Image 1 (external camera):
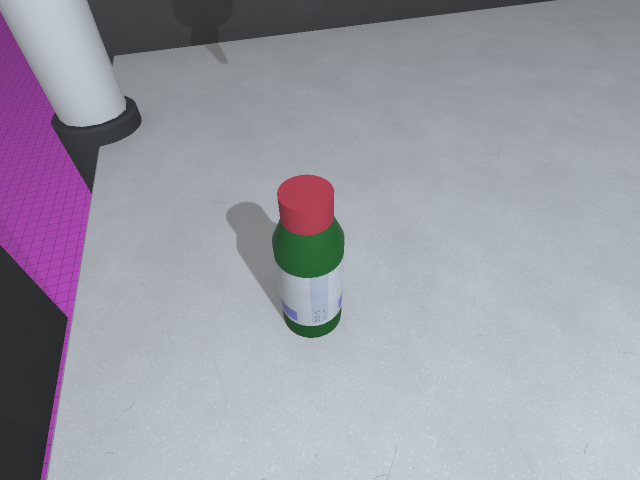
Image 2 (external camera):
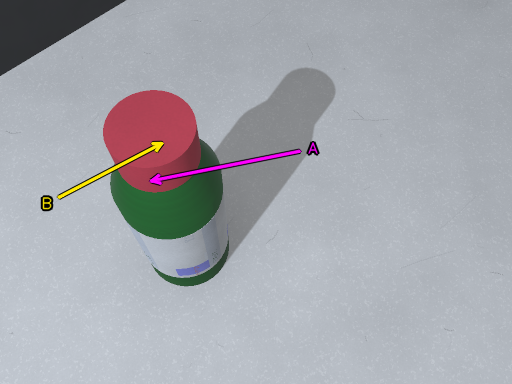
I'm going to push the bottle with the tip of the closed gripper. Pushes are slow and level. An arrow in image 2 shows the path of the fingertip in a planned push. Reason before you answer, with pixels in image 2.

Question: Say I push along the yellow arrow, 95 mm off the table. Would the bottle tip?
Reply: Center of mass: (176, 207)
Path: (59, 197) to (161, 143)
The push is 95 mm up, and the edge of the base is 20 mm past the center of mass.
Tipping takes table friction over about 0.2, and most tables have more.
Answer: Yes.
